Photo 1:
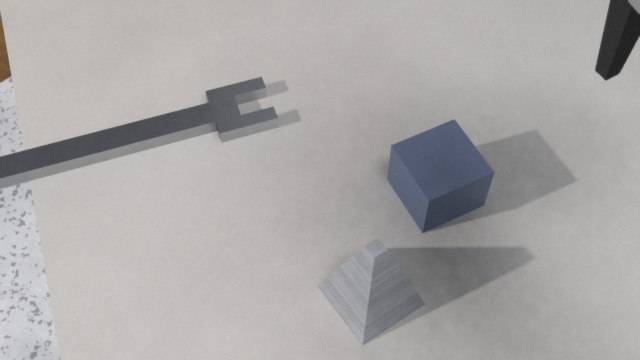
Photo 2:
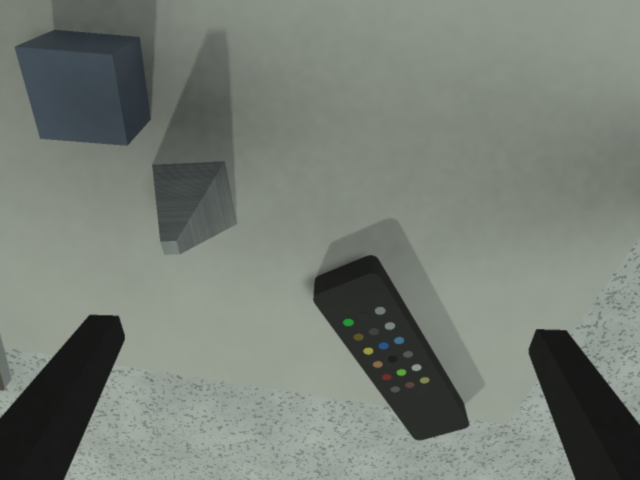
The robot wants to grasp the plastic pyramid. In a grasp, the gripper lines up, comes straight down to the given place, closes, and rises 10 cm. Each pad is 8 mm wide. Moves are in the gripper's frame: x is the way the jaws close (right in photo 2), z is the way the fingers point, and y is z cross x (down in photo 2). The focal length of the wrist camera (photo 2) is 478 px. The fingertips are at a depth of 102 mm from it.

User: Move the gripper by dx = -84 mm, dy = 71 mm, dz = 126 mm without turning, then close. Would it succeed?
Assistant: No.
